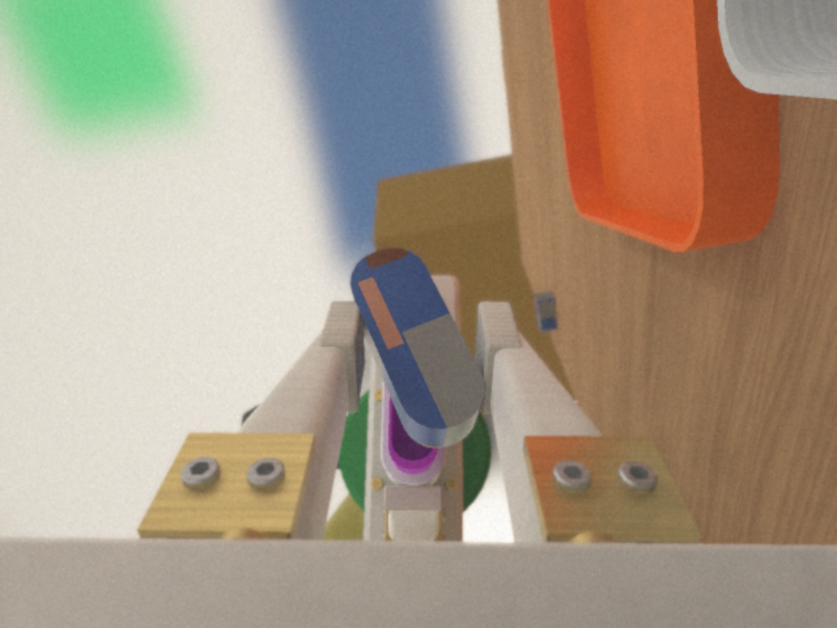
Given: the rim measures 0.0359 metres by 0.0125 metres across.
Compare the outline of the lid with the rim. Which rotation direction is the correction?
Clockwise
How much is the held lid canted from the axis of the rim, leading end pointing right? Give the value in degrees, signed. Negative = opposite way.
0.2
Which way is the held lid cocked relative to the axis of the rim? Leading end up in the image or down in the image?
down
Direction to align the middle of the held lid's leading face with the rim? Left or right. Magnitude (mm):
0 mm
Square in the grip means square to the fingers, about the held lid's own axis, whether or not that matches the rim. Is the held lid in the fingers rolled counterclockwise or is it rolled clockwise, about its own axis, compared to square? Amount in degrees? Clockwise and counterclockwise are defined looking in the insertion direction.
counterclockwise, 24.4°
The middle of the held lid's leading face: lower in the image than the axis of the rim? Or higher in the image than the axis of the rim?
higher
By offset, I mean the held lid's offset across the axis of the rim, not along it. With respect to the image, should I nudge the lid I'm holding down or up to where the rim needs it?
down
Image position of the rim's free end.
[413, 397]
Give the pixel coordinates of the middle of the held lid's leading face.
[414, 360]
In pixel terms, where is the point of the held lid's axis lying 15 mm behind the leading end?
[414, 331]
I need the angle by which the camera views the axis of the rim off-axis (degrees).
11.6°
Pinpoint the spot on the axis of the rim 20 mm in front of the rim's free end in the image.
[413, 379]
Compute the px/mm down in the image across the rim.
3.8
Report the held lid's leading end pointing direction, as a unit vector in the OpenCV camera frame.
[0.00, 0.44, 0.90]
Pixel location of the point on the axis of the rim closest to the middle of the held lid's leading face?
[413, 371]
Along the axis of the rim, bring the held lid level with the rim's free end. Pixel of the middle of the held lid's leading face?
[414, 388]
